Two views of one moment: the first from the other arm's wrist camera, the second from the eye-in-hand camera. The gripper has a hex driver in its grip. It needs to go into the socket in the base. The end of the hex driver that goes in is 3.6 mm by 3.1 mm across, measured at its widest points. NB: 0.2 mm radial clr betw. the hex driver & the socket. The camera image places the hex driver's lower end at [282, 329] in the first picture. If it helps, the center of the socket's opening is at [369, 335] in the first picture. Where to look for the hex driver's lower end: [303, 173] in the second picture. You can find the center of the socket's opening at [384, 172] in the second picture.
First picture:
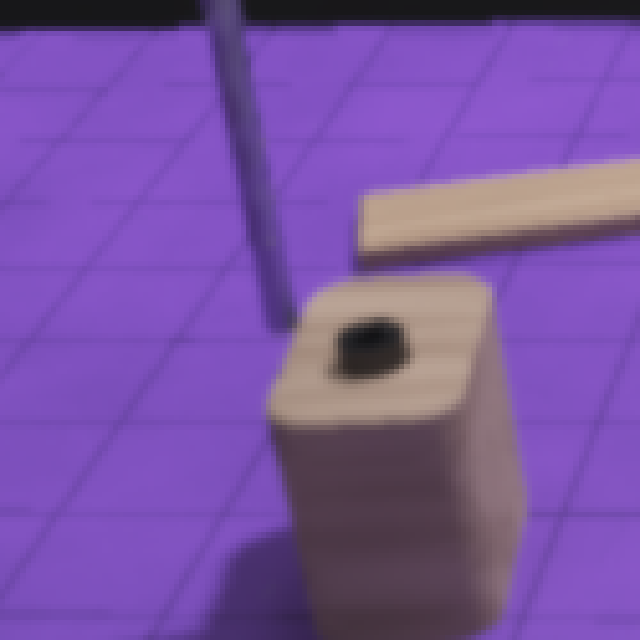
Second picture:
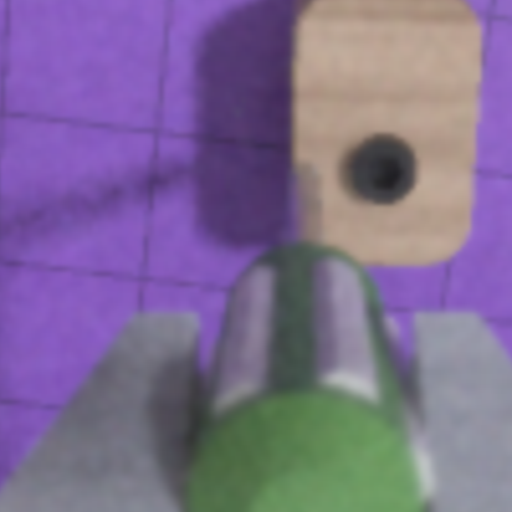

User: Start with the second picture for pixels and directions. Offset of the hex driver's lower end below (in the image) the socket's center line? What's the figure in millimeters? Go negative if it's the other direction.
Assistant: -0.2
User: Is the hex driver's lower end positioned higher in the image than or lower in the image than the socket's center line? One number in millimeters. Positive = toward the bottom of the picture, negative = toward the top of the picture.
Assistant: -0.2
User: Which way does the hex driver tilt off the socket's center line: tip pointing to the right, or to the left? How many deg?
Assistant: 0 deg
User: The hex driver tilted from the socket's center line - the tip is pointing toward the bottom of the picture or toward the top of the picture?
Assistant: Down
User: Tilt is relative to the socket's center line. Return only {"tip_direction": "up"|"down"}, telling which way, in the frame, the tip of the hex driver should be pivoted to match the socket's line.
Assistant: {"tip_direction": "up"}
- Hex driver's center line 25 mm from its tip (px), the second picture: [303, 215]
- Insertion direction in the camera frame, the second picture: [0.00, -0.34, 0.94]
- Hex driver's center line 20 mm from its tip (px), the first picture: [248, 150]
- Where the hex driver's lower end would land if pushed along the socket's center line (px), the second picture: [303, 170]
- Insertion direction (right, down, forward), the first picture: [0.05, 0.84, 0.54]
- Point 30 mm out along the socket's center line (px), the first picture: [316, 74]
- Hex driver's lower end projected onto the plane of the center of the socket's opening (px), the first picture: [285, 340]
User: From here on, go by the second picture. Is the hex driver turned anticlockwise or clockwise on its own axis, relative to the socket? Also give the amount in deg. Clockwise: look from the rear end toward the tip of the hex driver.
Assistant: Unclear from this view: somewhere between 18 deg clockwise and 21 deg anticlockwise. I'd look again from closer, or from another side.
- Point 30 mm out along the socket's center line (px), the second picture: [399, 255]
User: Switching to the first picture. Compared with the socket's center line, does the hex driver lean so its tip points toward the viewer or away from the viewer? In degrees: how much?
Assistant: 6 deg toward
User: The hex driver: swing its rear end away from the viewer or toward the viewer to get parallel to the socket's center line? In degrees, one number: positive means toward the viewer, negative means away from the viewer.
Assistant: 6
